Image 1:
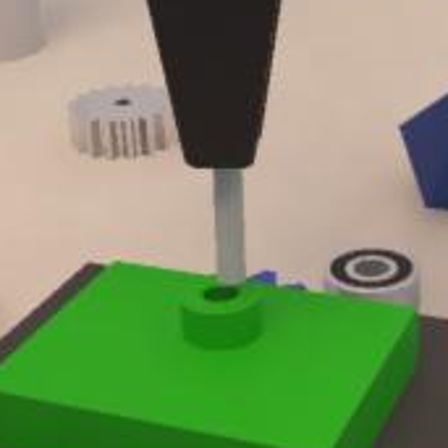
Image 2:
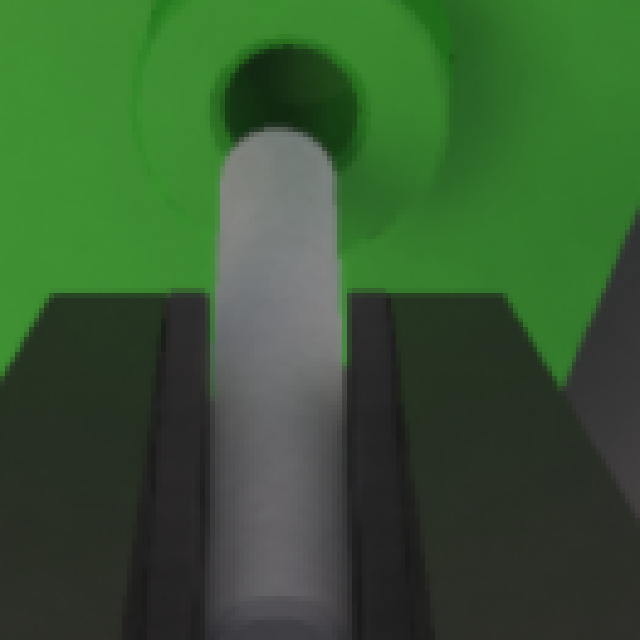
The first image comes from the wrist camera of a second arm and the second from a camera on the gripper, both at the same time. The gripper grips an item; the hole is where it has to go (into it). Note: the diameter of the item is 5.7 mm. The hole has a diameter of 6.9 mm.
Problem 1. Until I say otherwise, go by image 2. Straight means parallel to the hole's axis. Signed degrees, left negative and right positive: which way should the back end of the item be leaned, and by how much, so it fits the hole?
-3.9°
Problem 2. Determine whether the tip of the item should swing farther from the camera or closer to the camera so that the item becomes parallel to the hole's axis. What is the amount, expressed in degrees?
0.7 degrees farther
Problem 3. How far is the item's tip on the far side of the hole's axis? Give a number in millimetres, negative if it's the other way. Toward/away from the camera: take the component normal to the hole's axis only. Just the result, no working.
+2
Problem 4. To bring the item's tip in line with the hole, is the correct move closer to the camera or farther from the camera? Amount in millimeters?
2 mm closer
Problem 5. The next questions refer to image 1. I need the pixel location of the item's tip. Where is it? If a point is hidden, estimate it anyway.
(231, 281)
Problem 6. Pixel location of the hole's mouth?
(220, 291)
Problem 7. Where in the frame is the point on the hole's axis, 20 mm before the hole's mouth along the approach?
(213, 199)
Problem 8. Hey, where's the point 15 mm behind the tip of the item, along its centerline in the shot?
(229, 210)
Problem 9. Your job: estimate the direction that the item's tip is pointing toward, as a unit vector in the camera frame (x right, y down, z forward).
[0.00, 0.93, 0.36]
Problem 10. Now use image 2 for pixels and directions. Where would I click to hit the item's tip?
(277, 177)
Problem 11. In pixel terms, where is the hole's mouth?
(289, 114)
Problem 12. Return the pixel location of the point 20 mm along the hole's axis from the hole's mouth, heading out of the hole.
(261, 271)
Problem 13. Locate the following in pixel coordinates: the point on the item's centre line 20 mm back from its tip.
(277, 355)
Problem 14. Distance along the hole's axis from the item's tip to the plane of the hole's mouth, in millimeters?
2 mm
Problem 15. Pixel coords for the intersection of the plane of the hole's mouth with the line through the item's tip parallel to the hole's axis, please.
(280, 159)
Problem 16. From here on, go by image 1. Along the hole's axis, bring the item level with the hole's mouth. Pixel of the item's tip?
(232, 292)
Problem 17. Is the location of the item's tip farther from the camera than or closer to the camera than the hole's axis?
closer
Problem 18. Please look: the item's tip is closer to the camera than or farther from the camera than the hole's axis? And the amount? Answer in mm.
1 mm closer
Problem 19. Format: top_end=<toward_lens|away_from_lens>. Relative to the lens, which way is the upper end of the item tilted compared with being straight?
top_end=away_from_lens
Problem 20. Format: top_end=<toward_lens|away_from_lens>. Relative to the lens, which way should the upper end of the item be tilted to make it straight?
top_end=toward_lens
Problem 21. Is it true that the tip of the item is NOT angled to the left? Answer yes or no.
no
